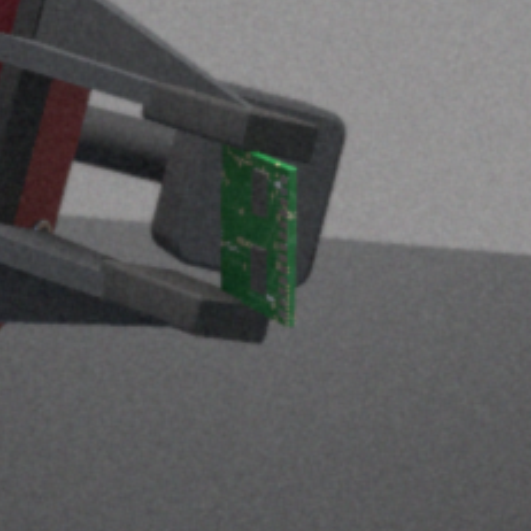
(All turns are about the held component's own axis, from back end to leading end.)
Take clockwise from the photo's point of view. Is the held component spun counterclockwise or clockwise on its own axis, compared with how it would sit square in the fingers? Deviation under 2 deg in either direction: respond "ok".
Counterclockwise
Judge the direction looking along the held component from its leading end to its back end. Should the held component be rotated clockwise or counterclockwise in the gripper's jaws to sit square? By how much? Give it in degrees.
Clockwise, 15 deg
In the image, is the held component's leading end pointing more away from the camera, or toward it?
Toward
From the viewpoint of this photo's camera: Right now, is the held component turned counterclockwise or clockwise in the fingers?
Counterclockwise
